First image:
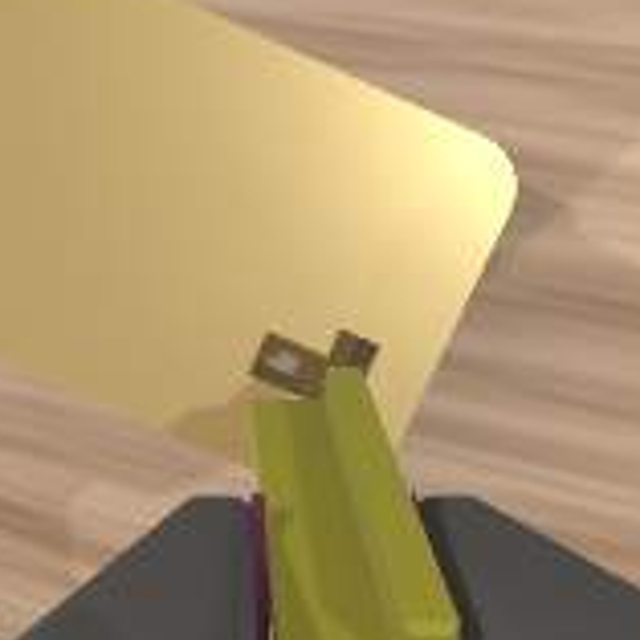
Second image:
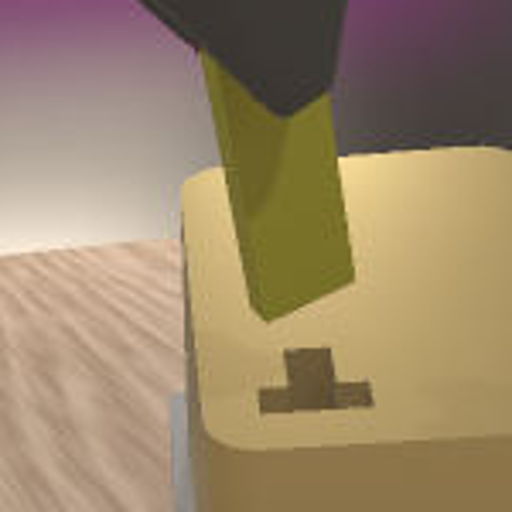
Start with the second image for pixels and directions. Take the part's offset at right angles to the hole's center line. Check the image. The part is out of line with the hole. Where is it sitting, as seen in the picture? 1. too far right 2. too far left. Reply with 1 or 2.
2

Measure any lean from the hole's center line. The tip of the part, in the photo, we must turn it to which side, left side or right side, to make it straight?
left

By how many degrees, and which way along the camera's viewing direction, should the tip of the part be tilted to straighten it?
5.5° toward the camera

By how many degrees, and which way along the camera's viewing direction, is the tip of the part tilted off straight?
5.5° away from the camera

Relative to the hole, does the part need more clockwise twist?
Yes.

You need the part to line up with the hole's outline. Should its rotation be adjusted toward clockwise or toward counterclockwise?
It should be adjusted toward clockwise.
